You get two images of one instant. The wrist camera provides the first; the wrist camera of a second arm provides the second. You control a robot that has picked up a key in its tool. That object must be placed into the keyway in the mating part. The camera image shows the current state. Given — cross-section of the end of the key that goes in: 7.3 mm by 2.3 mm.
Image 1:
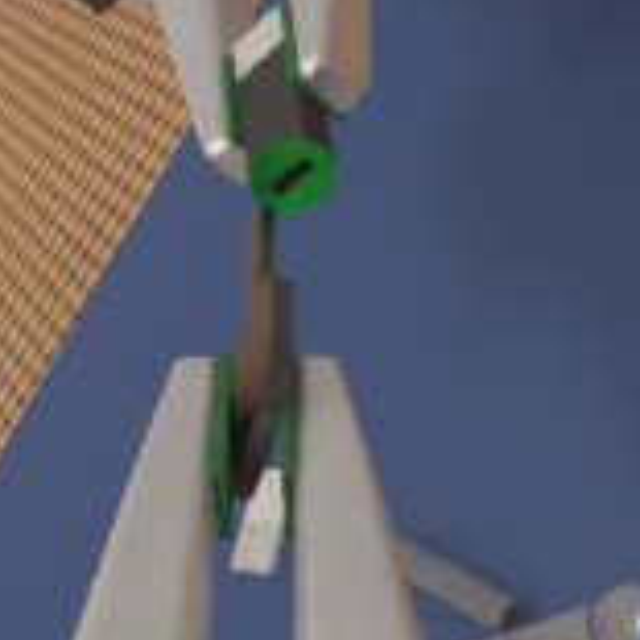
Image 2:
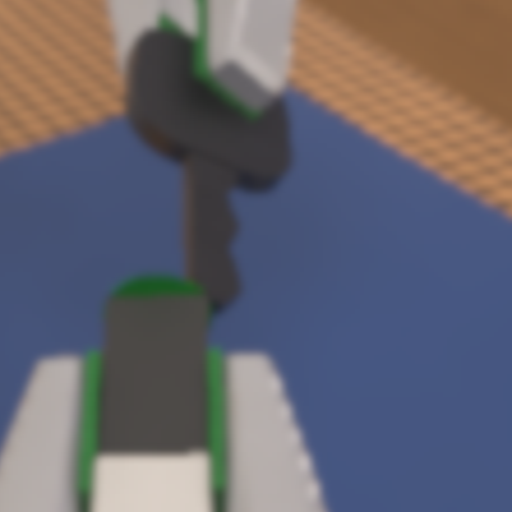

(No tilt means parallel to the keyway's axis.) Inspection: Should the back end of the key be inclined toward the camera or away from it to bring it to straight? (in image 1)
The back end should be inclined 6° away from the camera.
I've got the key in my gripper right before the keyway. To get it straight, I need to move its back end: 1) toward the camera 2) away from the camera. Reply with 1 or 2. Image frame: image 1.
2
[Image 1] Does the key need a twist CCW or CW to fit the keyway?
It needs a 30° twist CW.
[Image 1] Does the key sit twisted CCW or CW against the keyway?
It sits twisted 30° CCW.
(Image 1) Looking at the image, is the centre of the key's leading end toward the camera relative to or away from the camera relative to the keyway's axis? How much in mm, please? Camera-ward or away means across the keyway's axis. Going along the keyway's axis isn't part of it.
4.7 mm away
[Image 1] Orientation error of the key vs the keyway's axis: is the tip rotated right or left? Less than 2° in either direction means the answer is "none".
Right
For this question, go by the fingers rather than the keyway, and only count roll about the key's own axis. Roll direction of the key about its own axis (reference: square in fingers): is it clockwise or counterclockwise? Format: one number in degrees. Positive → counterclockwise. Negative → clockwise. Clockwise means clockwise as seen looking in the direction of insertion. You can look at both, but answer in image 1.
-17
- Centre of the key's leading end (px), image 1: [262, 214]
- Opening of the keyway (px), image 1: [291, 176]
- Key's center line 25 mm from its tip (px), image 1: [259, 320]
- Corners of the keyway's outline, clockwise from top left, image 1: [266, 187], [304, 155], [317, 165], [279, 197]
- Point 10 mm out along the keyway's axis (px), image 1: [297, 220]
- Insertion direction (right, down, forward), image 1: [-0.10, -0.73, 0.67]
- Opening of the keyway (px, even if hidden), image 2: [157, 317]
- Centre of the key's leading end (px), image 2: [214, 307]
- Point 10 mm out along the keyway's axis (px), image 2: [158, 267]
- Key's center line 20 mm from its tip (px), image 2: [211, 198]
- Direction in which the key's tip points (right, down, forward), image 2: [0.03, 0.75, -0.66]
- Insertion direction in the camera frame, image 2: [0.03, 0.67, -0.74]
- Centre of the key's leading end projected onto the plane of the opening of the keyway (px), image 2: [214, 319]
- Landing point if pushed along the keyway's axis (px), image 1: [261, 205]
